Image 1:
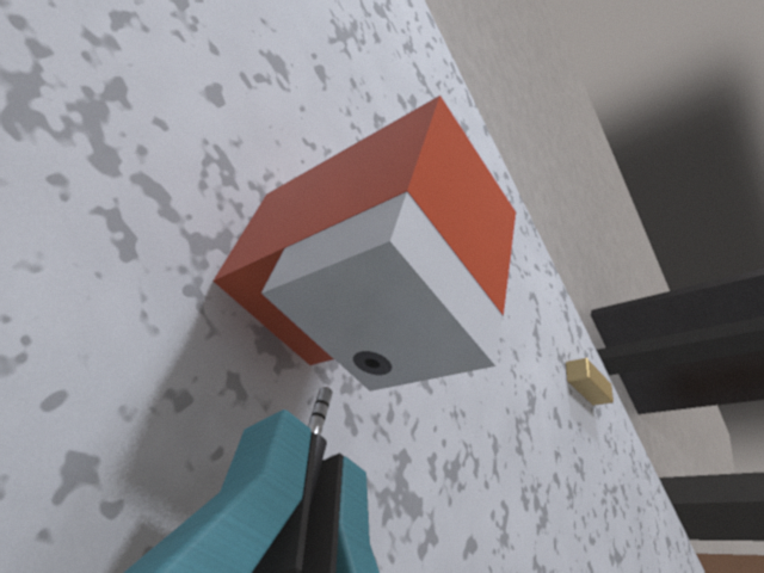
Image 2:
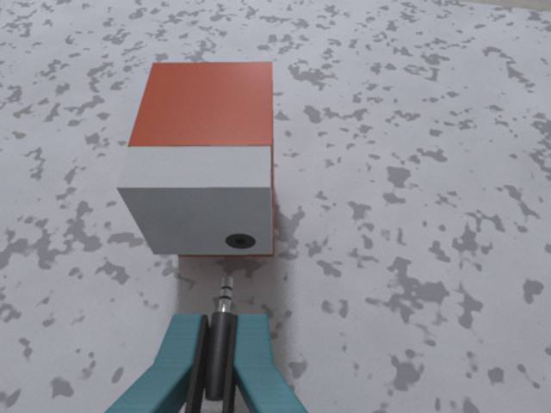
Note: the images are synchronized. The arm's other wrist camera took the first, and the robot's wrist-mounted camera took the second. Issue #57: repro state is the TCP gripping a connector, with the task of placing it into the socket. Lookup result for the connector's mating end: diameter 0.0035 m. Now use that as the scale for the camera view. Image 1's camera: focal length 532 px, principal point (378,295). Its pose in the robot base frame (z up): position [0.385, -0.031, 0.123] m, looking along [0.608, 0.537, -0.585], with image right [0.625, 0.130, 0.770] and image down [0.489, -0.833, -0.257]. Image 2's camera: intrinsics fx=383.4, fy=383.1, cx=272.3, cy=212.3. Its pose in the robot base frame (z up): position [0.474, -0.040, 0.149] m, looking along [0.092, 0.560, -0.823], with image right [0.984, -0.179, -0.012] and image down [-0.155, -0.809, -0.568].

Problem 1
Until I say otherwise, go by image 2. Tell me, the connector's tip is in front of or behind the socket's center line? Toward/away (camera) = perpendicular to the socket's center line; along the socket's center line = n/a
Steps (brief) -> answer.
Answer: Image 2: tip at (227,277), socket at (240,241)
Image 1: tip at (326,389), socket at (372,363)
Let g be the gap along the axis, d the offset away from image 2's camera, and s the offset to the right in image 2
s ≈ -3.3 mm
In image 2 it looks 12.2 mm out along the axis: 0.86 g + 0.5 d + 0.01 s = 12.2
In image 1 it looks -8.8 mm across the axis (right is positive): -0.76 d + 0.65 s = -8.8
Solving: g = 9.1 mm, d = 8.8 mm
So: behind
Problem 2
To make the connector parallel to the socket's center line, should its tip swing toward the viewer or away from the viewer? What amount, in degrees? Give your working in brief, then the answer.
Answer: If it were straight, the connector would be seen about 65° from end-on
It's seen about 60° from end-on
Its back end leans 65 - 60 = 5° toward the viewer, so its tip points away from the viewer
So: 5 degrees toward
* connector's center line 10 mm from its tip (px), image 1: (315,424)
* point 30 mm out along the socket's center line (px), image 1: (337,477)
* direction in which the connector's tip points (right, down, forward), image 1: [0.18, -0.69, 0.70]
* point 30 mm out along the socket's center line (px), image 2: (235,331)
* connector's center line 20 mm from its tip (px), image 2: (221,335)
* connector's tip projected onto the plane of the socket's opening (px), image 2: (229,253)
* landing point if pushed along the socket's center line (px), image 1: (337,359)
